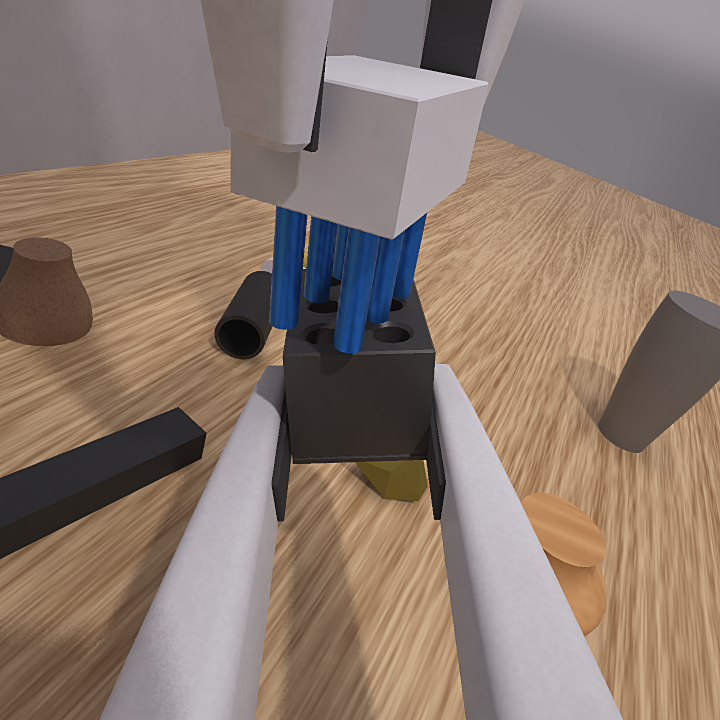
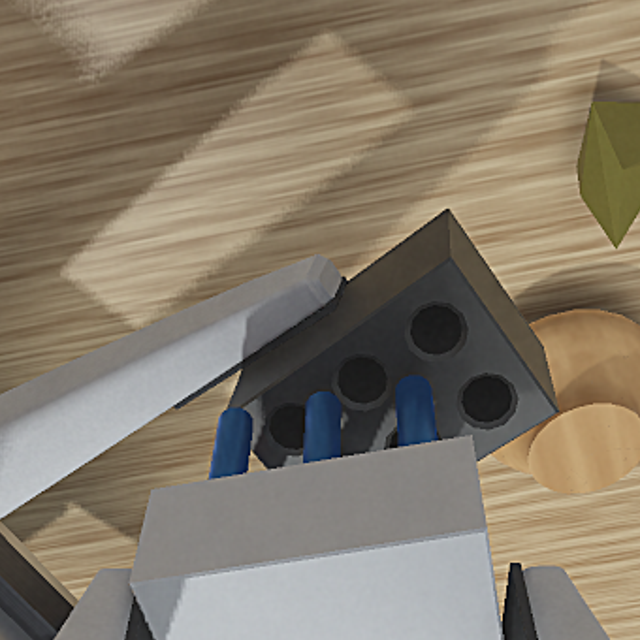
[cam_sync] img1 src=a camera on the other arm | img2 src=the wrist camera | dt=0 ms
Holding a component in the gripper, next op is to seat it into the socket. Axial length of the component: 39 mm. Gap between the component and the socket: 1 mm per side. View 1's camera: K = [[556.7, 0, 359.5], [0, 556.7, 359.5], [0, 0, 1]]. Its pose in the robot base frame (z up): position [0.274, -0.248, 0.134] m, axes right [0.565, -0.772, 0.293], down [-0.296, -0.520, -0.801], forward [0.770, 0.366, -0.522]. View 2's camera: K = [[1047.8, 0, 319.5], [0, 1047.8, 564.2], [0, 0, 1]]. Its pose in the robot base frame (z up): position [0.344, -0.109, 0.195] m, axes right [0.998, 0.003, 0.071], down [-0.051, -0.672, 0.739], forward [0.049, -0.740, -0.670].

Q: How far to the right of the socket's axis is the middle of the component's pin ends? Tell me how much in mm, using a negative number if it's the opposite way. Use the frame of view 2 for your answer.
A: -7.0
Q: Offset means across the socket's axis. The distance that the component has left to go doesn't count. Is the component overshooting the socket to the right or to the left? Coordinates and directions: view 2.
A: left
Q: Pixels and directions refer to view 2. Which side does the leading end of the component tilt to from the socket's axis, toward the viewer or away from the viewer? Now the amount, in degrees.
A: Toward, 7°
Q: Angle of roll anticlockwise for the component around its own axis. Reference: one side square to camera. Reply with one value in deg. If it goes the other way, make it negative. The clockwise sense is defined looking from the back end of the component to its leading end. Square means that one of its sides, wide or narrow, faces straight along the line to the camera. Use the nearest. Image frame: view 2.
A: 13
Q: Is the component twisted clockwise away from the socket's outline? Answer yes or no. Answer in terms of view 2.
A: Yes
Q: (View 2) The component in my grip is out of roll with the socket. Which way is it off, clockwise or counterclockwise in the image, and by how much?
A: Clockwise, by 26°.
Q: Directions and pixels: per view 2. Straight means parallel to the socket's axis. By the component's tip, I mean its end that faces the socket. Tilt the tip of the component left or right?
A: Right
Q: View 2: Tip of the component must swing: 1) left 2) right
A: 2
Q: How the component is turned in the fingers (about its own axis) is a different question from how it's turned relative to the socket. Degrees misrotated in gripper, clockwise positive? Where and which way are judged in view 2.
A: -12°
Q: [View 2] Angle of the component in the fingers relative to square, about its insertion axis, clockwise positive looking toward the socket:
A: -12°
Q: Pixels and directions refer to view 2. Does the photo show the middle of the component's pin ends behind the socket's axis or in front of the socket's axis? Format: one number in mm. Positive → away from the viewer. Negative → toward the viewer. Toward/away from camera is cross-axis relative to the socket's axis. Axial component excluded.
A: 3.7
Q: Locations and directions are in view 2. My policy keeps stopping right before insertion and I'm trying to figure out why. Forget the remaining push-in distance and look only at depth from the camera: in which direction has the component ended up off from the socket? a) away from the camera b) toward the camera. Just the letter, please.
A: a
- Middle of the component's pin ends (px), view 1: [345, 306]
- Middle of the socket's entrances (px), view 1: [355, 303]
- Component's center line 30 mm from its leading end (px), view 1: [369, 134]
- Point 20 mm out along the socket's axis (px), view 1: [354, 202]
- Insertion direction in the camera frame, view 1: [0.01, 0.85, 0.53]
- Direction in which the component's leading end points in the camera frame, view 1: [-0.14, 0.83, 0.54]
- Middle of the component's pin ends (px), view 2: [332, 443]
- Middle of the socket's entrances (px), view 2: [388, 416]
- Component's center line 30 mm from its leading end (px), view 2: [330, 591]
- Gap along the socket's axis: 3.1 mm
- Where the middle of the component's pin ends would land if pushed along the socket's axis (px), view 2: [334, 434]
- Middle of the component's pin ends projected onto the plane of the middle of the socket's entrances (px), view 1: [345, 321]
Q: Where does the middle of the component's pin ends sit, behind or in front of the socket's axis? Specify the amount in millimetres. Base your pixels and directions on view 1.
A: In front, 7.7 mm
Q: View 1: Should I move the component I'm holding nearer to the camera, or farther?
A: I should move it farther.
